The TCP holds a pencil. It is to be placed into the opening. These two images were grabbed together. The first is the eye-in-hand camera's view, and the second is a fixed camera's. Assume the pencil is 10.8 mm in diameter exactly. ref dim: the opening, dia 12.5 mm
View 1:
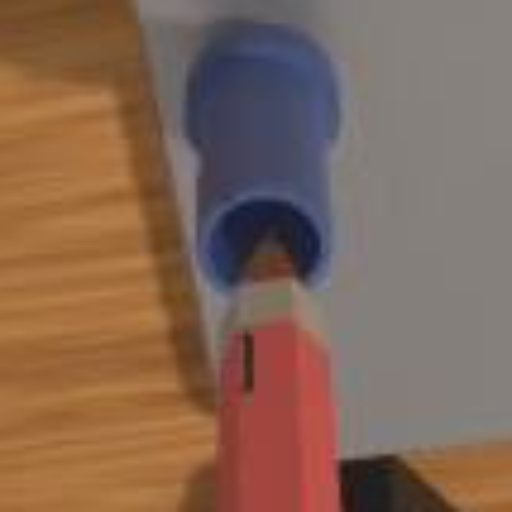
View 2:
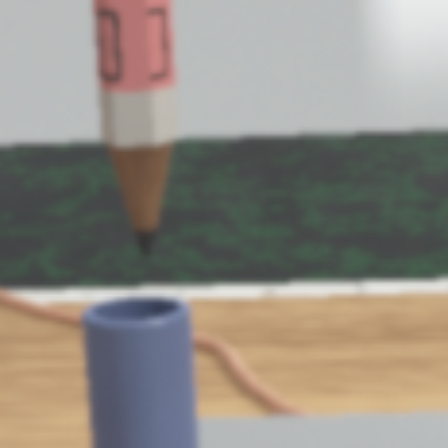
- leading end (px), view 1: [268, 234]
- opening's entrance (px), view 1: [264, 248]
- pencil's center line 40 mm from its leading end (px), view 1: [276, 463]
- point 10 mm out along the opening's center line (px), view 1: [265, 297]
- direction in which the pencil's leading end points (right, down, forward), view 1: [0.05, -0.63, 0.77]
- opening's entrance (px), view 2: [136, 308]
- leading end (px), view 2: [146, 256]
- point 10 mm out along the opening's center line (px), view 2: [131, 238]
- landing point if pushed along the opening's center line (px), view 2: [149, 298]
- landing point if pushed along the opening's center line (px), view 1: [268, 205]

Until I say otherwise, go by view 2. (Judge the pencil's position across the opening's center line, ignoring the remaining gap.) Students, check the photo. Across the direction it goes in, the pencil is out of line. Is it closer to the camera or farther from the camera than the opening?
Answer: Farther

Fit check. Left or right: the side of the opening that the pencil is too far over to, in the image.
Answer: Right

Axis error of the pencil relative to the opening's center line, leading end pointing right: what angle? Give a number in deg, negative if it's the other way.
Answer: -1
